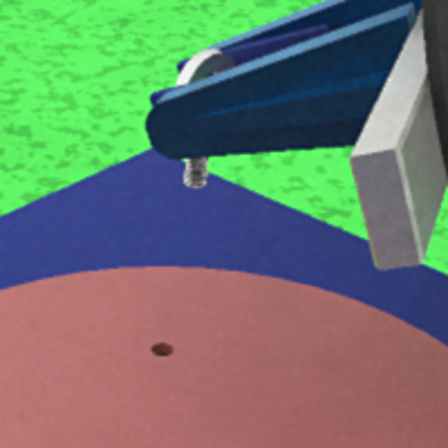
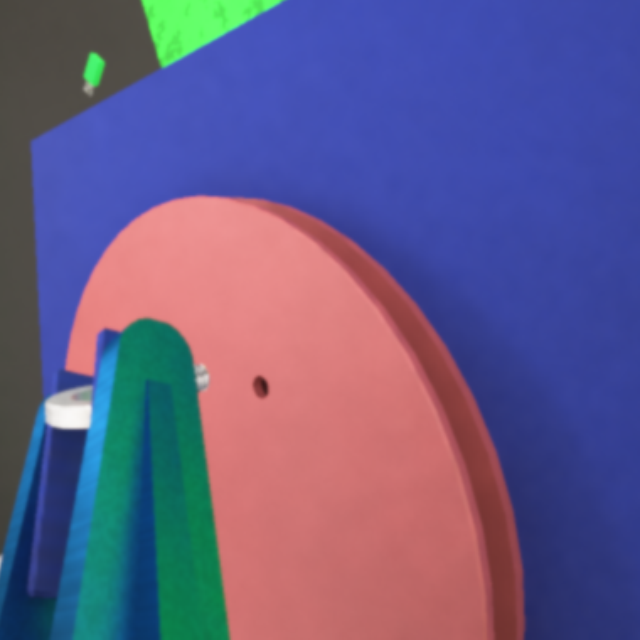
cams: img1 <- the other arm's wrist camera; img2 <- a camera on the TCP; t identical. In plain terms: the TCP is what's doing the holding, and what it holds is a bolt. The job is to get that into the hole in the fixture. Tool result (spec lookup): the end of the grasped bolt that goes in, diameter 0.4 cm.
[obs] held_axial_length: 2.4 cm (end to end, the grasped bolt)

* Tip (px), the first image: (194, 183)
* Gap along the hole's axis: 25.9 mm
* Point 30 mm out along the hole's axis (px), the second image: (125, 415)
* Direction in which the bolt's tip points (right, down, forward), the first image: [-0.06, 0.75, 0.66]
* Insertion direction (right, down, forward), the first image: [0.00, 0.76, 0.65]
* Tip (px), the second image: (201, 377)
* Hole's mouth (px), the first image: (162, 349)
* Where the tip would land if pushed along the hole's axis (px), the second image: (319, 356)
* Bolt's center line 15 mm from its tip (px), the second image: (114, 399)
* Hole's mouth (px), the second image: (260, 387)
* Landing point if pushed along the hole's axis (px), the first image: (190, 304)
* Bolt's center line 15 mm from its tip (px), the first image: (203, 103)
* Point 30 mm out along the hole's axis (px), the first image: (165, 202)

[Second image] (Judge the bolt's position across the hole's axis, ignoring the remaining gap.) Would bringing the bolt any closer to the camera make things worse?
Yes

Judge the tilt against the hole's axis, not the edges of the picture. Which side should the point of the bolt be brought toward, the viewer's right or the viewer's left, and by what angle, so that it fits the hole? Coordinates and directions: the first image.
The viewer's right, 3°

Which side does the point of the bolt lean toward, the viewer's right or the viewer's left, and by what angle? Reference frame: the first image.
The viewer's left, 3°
